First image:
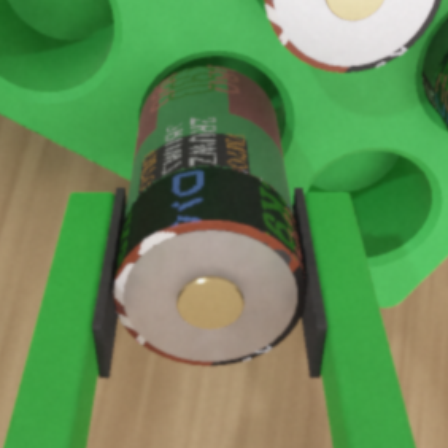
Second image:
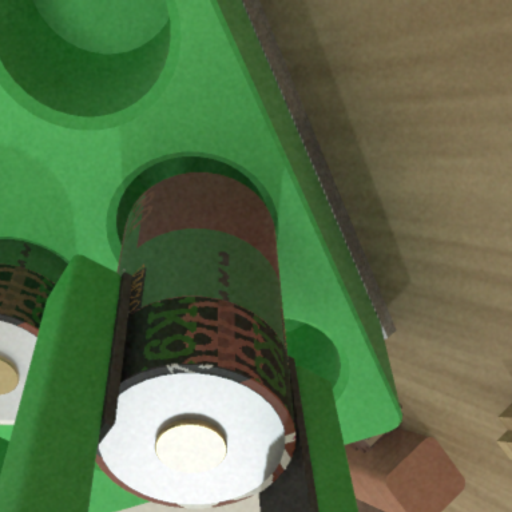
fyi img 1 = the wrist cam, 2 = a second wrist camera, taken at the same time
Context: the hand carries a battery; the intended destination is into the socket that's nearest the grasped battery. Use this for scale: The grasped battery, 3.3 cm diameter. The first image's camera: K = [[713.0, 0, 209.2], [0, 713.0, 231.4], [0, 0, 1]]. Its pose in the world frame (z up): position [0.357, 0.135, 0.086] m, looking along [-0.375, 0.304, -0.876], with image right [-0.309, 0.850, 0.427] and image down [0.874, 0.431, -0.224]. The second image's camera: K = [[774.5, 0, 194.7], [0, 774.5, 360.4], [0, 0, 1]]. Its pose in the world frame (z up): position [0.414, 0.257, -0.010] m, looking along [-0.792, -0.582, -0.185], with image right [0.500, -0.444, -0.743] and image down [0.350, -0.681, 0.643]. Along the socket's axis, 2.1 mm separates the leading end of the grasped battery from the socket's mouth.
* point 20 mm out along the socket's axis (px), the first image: [217, 167]

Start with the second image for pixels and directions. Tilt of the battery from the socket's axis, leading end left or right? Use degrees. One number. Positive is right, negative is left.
0
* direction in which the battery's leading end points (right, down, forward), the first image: [-0.01, -0.59, 0.81]
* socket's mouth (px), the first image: [216, 125]
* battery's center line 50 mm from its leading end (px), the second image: [193, 396]

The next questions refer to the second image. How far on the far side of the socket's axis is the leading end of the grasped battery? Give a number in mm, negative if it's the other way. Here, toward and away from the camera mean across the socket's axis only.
+0.9
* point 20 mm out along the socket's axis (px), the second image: [188, 285]
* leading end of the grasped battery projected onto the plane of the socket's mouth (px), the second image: [200, 235]

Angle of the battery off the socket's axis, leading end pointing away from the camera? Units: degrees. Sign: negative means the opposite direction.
+1
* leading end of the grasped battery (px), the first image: [208, 130]
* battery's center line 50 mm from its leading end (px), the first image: [209, 260]
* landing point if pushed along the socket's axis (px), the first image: [208, 126]
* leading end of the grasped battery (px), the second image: [200, 240]
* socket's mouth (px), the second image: [192, 231]

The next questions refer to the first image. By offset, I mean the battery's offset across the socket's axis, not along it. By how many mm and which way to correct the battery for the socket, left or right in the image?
2.0 mm right

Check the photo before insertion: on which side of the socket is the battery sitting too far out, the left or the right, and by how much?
The left, 2.0 mm
